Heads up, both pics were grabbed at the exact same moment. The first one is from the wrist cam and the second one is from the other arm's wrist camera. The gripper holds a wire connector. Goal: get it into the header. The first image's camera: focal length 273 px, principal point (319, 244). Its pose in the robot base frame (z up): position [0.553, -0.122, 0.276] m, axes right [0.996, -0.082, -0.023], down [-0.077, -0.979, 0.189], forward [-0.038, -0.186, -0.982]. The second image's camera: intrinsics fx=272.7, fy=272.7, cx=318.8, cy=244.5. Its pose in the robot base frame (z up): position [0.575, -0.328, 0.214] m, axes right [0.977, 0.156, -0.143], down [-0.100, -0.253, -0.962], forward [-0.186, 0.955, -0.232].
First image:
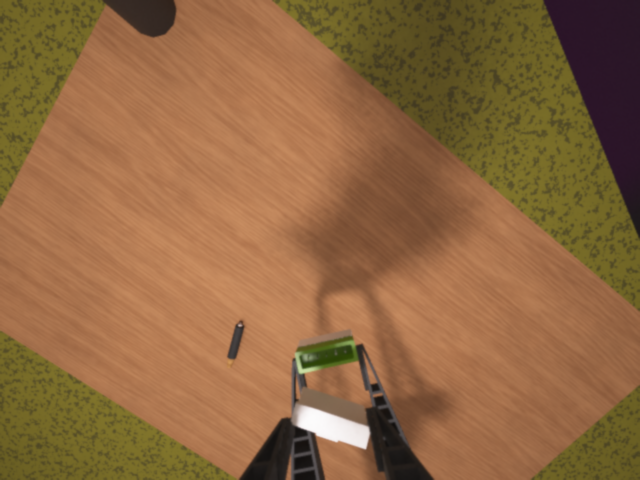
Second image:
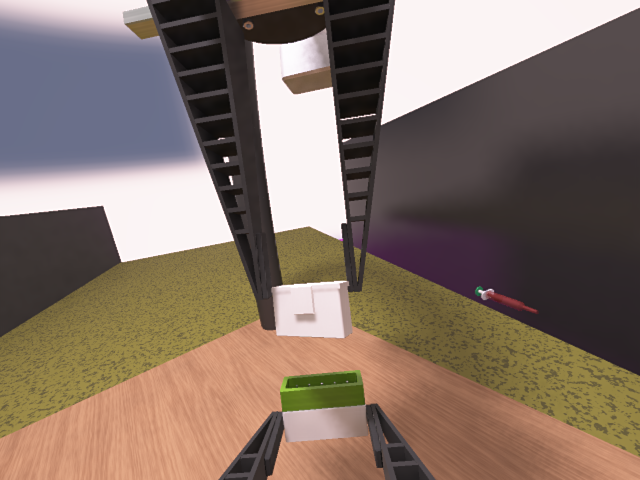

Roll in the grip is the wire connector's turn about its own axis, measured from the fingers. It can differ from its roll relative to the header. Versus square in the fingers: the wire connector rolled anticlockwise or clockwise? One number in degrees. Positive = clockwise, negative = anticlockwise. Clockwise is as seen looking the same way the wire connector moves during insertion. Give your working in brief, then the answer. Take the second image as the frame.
Across its leading end, its midline runs from (281, 333) to (349, 335)
Square in the fingers, that would run from (274, 337) to (352, 331)
So it's rolled about 23° clockwise
So: 23
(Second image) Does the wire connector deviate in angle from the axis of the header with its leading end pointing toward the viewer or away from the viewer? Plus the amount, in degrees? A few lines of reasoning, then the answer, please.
If it were straight, the wire connector would be seen about 70° from end-on
It's seen about 76° from end-on
Its back end leans 76 - 70 = 6° away from the viewer, so its leading end points toward the viewer
So: 6° toward
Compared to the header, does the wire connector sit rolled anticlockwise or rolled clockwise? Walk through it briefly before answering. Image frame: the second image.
Across its leading end, its midline runs from (281, 333) to (349, 335)
Matched to the header, that would run from (274, 338) to (352, 330)
So it's rolled about 28° clockwise
So: Clockwise
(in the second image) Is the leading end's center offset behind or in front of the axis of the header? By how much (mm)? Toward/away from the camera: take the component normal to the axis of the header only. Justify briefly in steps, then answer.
The second image: leading end at (313, 334), header at (321, 380)
The first image: leading end at (331, 404), header at (326, 356)
Let g be the gap along the axis, d the offset away from the second image's camera, and s the offset to the right in the second image
s ≈ -1.5 mm
In the second image it looks 17.4 mm out along the axis: 0.88 g + 0.47 d = 17.4
In the first image it looks 22.4 mm out along the axis: 0.37 g - 0.87 d - 0.32 s = 22.4
Solving: g = 27.1 mm, d = -13.7 mm
So: 13.7 mm in front
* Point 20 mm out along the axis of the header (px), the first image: (326, 371)
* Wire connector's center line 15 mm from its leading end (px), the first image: (330, 419)
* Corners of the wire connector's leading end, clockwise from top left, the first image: (303, 386), (364, 405), (360, 422), (298, 402)
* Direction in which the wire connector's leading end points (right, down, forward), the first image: [0.07, 0.12, 0.99]
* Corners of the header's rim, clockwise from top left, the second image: (287, 378), (356, 372), (358, 382), (284, 388)
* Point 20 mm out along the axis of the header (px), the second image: (316, 338)
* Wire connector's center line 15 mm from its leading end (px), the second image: (309, 298)
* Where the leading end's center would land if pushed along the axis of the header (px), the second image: (320, 397)
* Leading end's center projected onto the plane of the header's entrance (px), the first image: (331, 378)
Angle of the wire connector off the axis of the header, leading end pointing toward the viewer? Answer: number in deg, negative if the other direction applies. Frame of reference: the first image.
-6
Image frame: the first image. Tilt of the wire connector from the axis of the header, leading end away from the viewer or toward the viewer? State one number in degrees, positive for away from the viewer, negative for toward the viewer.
6
